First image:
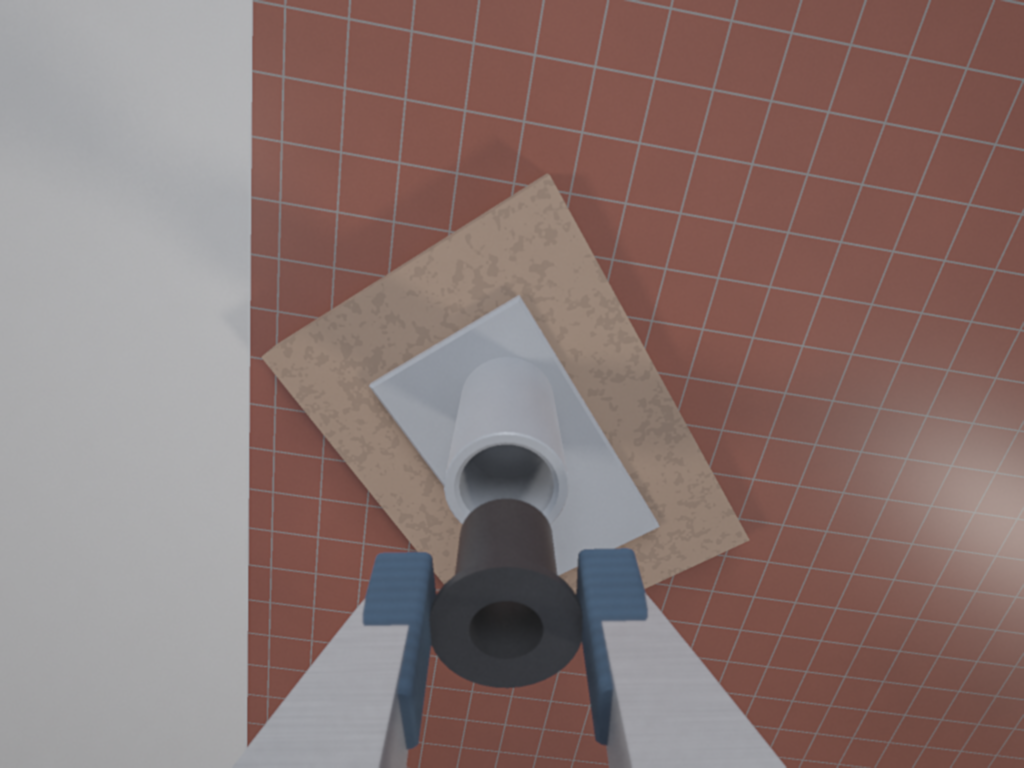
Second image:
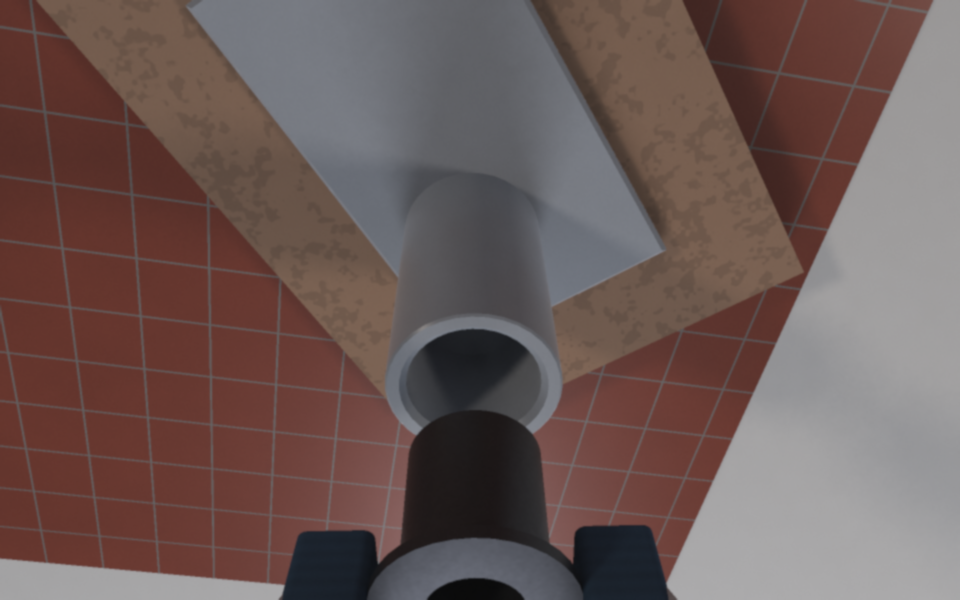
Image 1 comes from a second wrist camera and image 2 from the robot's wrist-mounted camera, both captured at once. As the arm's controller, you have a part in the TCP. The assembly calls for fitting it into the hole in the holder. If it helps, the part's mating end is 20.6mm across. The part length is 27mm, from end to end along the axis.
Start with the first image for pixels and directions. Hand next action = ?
It's lined up and straight, so push it straight in.
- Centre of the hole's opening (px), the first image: (506, 489)
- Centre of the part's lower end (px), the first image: (506, 538)
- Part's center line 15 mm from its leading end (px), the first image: (506, 584)
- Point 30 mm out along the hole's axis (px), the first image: (505, 568)
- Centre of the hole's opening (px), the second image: (473, 388)
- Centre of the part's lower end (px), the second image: (474, 460)
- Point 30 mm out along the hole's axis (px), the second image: (475, 521)
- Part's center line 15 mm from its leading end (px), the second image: (475, 537)
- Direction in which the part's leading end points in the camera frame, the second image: [-0.01, -0.55, 0.83]
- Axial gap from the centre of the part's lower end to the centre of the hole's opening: 18.7 mm
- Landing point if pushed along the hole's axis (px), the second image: (473, 383)
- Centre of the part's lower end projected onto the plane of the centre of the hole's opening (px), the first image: (506, 492)
